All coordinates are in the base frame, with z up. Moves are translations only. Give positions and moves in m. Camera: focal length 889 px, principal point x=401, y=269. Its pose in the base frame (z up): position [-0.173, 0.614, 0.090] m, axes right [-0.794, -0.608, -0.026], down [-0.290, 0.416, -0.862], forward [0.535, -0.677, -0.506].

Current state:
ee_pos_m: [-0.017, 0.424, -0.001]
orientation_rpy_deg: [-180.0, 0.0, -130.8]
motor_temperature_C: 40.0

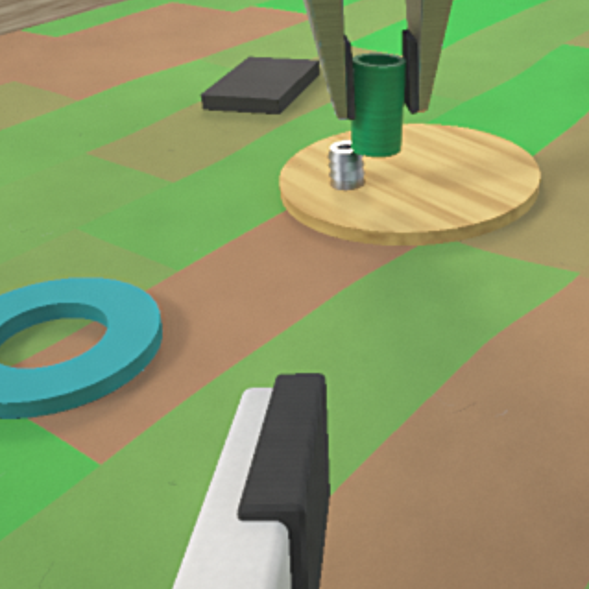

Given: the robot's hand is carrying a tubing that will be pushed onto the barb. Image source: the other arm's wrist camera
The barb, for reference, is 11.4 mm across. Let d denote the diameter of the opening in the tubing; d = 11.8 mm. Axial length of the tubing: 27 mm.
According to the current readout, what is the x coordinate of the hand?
-0.017 m
